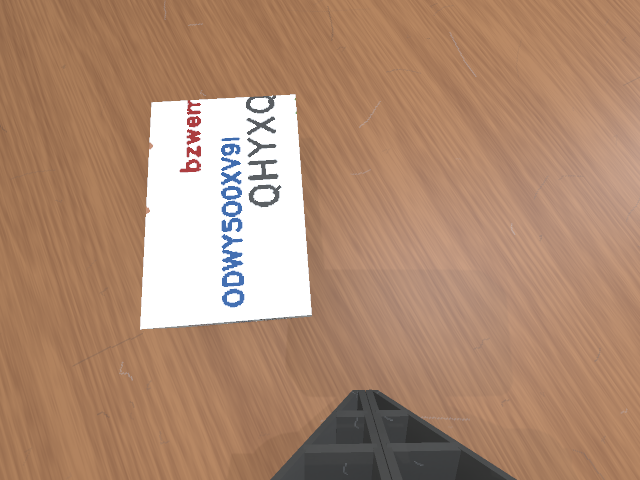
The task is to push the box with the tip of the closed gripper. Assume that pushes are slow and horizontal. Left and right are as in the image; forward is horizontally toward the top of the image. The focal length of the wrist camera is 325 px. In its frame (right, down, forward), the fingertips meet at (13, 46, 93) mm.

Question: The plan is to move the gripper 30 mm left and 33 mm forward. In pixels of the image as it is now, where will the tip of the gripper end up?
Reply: (265, 285)

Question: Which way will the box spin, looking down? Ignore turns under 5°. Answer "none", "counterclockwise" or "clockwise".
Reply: none
